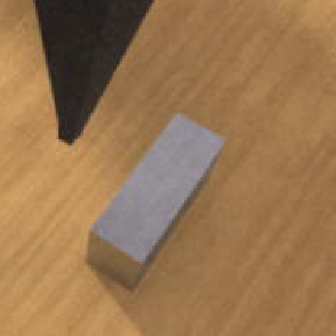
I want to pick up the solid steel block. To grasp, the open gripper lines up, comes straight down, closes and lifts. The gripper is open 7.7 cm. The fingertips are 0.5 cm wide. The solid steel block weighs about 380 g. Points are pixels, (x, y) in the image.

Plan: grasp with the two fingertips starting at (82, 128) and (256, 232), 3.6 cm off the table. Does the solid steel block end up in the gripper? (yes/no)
no
